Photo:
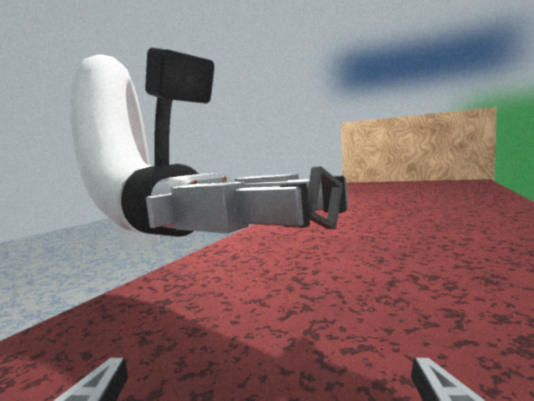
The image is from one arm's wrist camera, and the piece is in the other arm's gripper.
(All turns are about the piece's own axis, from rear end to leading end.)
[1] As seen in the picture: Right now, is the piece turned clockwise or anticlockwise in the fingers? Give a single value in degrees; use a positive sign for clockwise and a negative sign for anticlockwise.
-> 26
